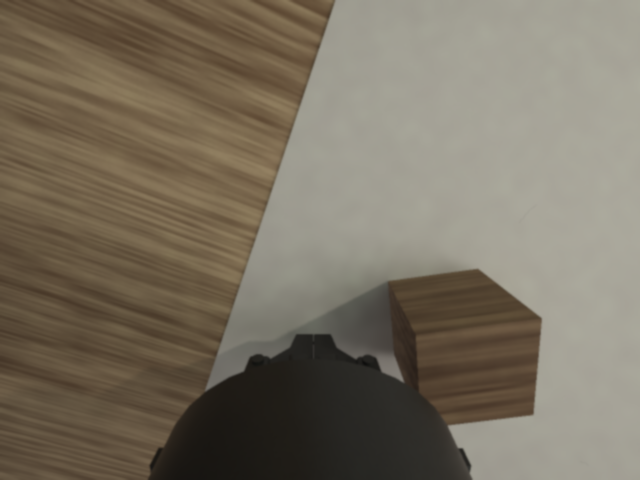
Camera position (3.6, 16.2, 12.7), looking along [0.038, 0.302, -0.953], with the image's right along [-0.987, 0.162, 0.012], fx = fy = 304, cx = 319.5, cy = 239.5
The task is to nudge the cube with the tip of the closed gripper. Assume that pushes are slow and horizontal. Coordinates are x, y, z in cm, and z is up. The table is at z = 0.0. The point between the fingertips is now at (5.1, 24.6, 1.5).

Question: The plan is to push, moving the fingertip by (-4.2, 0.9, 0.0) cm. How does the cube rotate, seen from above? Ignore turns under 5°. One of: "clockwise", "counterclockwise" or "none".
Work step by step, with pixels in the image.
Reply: The push goes from (313, 349) to (411, 353).
In the image, it goes mostly right.
The center of mass is at (452, 340). Projected to the push's height, it's at (446, 332).
The push's line passes below the center of mass.
Pushing right, below the center of mass, turns it counterclockwise.
Answer: counterclockwise
